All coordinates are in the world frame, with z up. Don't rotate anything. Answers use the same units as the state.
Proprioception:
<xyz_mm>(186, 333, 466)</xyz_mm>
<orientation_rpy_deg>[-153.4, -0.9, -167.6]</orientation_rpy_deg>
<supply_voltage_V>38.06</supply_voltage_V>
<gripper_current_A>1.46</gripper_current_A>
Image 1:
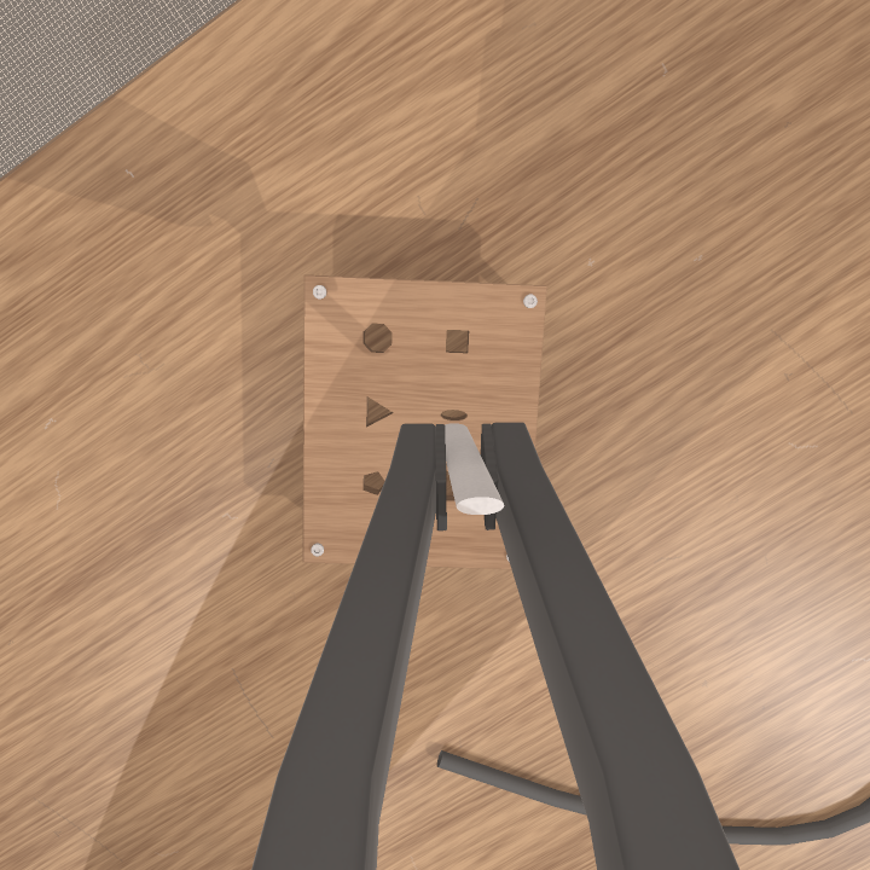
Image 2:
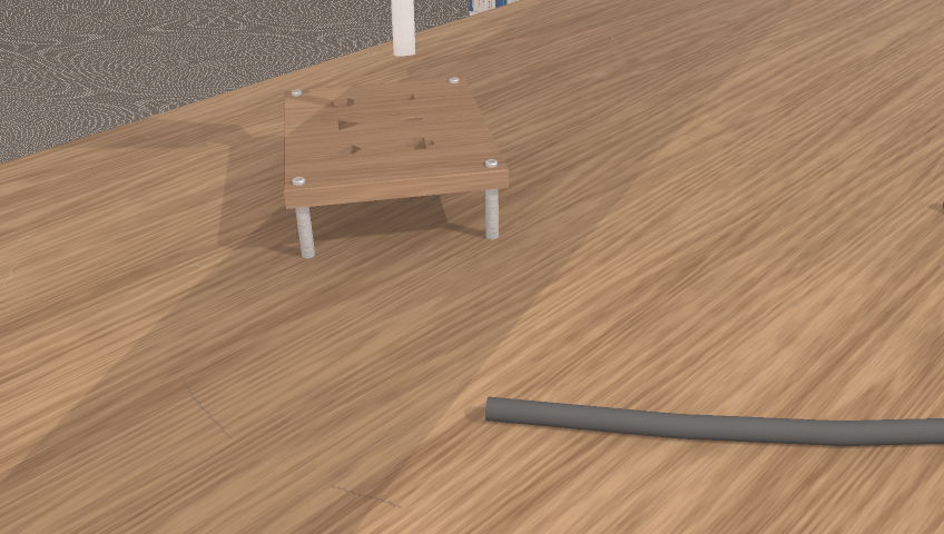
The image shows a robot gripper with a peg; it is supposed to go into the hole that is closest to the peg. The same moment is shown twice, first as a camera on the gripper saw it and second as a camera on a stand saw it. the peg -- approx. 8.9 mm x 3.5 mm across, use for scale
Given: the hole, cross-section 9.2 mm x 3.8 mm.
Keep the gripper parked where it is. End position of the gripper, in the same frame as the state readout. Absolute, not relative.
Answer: (186, 333, 466)
